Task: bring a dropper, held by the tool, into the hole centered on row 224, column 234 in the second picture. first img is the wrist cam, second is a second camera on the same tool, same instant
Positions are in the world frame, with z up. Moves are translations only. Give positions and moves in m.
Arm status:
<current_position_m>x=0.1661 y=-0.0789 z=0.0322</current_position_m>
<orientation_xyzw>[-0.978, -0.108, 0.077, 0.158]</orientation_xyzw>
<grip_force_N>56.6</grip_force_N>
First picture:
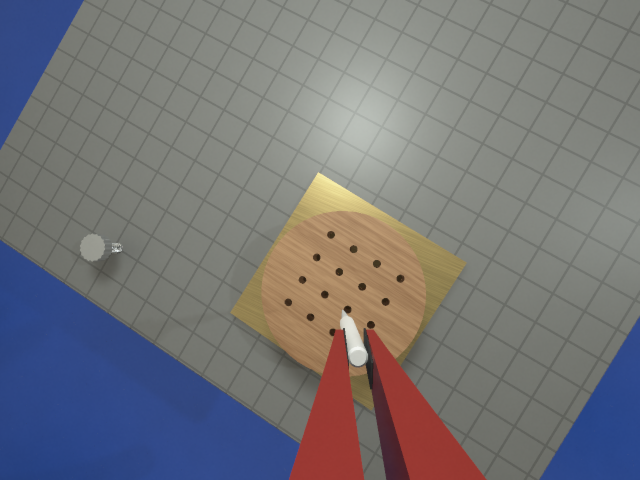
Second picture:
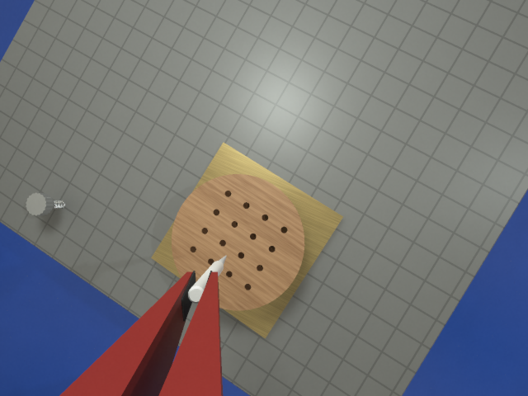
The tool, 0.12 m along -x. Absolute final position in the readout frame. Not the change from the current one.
x=0.0461 y=-0.0789 z=0.0322
